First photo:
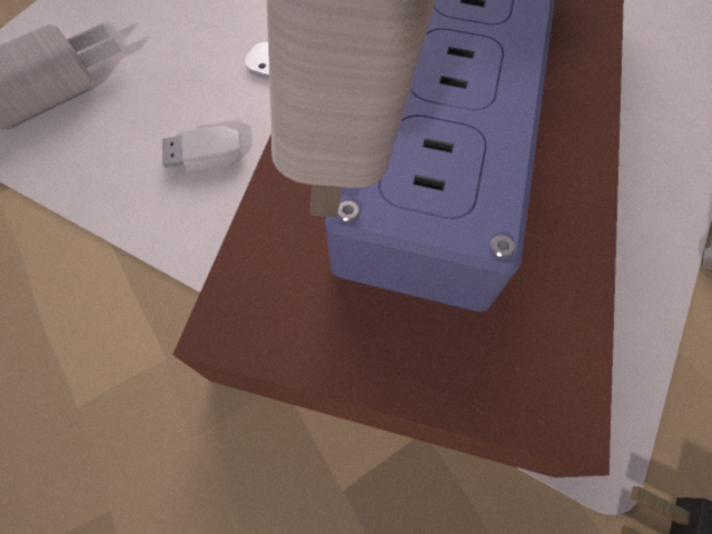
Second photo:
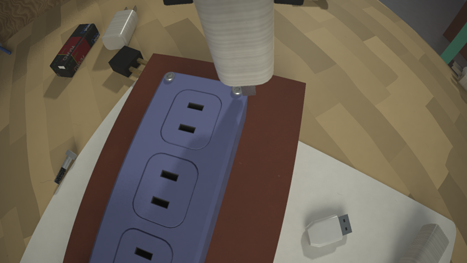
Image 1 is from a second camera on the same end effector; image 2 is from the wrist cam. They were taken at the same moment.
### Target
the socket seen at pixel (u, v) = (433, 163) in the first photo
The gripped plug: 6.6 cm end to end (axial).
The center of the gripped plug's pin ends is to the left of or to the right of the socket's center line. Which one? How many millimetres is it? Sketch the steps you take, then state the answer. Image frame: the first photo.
Leading end at (324, 192), socket at (433, 163)
Gap along the axis ≈ 7.8 mm
Pushed straight in, it lands at (326, 210)
Its miss has a component of 103.3 px left
Scale that way ≈ 3.87 px/mm
Offset = 103.3 / 3.87 = 26.7 mm
Answer: 26.7 mm left

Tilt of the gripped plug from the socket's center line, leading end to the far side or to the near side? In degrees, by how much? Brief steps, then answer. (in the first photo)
Leading end at (324, 192)
30 mm back along its center line: (336, 88)
If it were straight, that would be at (313, 95)
The difference has a component of 10.0 px to the far side
At about 4.18 px/mm, that's 10.0 / 4.18 = 2.4 mm
Its top leans asin(2.4 / 30) = 5° that way, so its leading end points to the near side
Answer: 5° to the near side

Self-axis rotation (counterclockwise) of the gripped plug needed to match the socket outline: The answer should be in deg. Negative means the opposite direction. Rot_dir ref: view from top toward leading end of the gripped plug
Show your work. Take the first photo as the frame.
Across its leading end, its midline runs from (311, 191) to (337, 193)
Matched to the socket, that would run from (311, 188) to (337, 196)
So it's rolled about 15° counterclockwise
Answer: -15

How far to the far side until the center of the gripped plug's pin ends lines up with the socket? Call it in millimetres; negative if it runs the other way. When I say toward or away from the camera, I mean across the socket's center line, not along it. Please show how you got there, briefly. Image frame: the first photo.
The first photo: leading end at (324, 192), socket at (433, 163)
The second photo: leading end at (248, 83), socket at (191, 117)
Let g be the gap along the axis, d the offset away from the first photo's camera, and s the offset to the right in the first photo
s ≈ -26.7 mm
In the first photo it looks -11.7 mm out along the axis: 0.63 g + 0.77 d + 0.13 s = -11.7
In the second photo it looks 7.2 mm out along the axis: 0.51 g - 0.77 d + 0.37 s = 7.2
Solving: g = 7.8 mm, d = -17.0 mm
Answer: 17.0

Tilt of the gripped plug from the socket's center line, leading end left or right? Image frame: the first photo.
Left

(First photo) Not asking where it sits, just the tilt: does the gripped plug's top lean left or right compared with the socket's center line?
Right
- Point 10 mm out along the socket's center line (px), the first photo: (440, 138)
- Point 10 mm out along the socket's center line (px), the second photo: (187, 106)
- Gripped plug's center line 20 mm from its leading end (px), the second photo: (245, 57)
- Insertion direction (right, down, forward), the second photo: [0.00, 0.43, 0.90]
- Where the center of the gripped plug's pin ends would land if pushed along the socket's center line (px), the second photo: (247, 92)

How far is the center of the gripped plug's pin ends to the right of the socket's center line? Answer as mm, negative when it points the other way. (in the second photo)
29.5

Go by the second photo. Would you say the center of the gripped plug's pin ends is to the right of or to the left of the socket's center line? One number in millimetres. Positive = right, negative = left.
29.5
